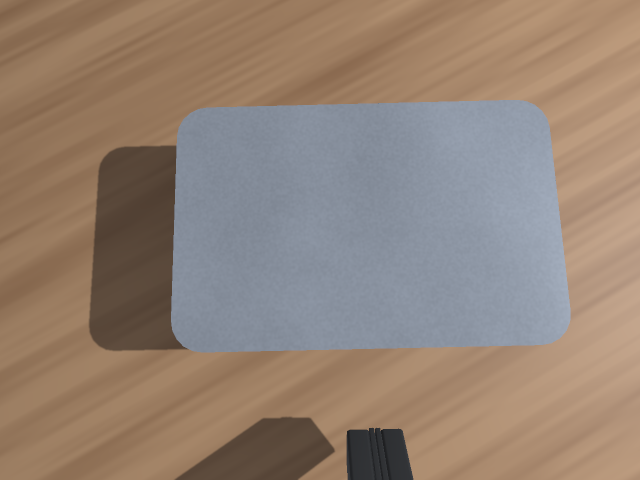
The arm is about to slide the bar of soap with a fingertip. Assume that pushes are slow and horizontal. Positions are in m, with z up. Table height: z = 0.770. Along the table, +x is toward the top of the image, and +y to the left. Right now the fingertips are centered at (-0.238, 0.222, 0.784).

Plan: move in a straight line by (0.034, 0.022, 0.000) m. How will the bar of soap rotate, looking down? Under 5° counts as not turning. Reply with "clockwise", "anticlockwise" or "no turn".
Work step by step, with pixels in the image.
The push goes from (373, 444) to (271, 284).
In the image, it goes mostly up.
The center of mass is at (361, 230).
The push's line passes left of the center of mass.
Pushing up, left of the center of mass, turns it clockwise.
Answer: clockwise
